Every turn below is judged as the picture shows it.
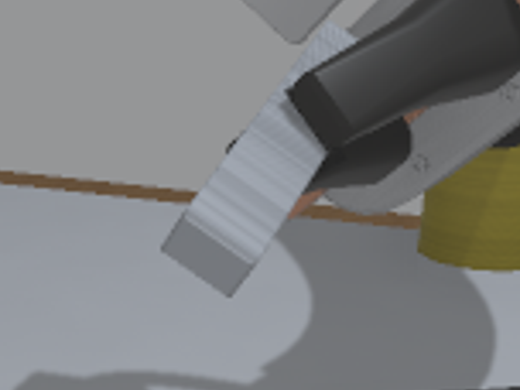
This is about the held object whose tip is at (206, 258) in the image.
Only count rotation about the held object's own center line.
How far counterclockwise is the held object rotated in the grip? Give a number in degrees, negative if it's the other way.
11

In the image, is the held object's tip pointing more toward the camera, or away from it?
toward
